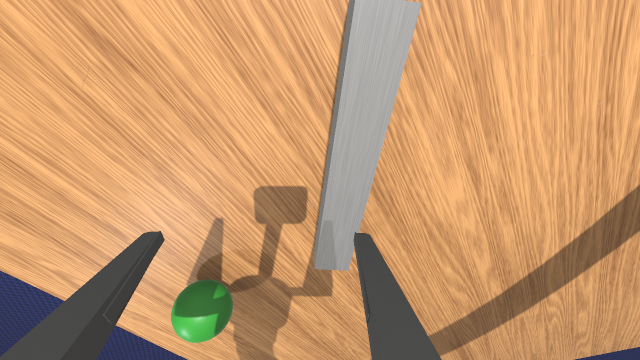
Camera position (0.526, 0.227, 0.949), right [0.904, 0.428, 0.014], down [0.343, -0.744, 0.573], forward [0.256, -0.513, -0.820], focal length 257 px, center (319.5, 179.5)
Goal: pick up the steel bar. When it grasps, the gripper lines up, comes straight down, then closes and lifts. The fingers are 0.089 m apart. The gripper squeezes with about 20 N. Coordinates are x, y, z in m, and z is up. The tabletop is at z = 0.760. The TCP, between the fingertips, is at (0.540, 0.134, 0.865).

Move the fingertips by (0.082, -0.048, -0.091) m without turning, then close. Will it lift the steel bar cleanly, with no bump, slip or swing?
No.

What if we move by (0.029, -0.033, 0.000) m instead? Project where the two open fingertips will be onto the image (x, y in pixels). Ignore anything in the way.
(211, 287) and (370, 288)

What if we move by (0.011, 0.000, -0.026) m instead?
(207, 206) and (365, 208)
